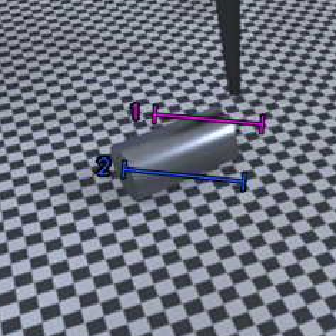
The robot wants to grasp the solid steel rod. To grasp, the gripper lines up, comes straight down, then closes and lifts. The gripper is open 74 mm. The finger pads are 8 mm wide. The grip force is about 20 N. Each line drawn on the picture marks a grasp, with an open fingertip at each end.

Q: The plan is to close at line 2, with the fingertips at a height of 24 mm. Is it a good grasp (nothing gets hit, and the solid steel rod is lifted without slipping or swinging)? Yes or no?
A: No
